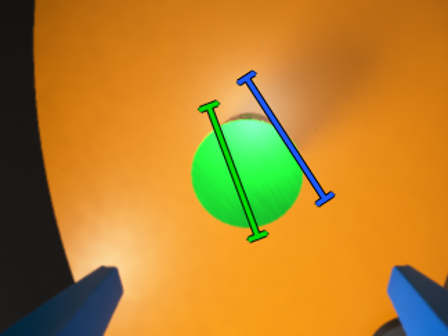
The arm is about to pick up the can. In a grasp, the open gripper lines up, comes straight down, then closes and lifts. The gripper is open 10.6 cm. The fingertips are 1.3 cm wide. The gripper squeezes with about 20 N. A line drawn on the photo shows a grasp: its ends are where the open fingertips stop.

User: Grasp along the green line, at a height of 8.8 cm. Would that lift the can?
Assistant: Yes.
